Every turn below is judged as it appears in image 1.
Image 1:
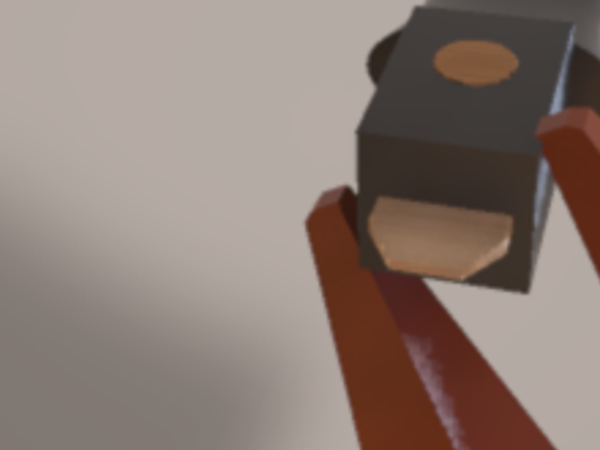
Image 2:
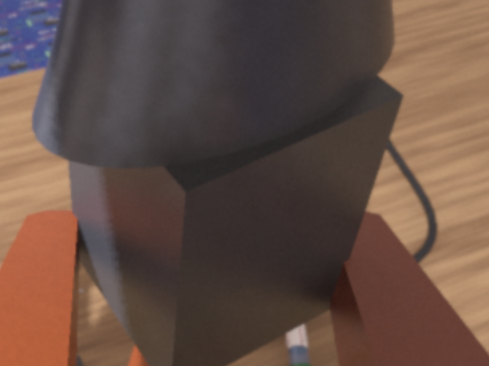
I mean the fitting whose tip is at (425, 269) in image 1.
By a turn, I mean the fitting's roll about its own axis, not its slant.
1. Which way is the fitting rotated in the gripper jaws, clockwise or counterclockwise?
clockwise
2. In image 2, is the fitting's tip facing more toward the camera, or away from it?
away
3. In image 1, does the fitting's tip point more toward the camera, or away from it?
toward
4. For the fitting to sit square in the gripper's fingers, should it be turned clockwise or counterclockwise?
counterclockwise
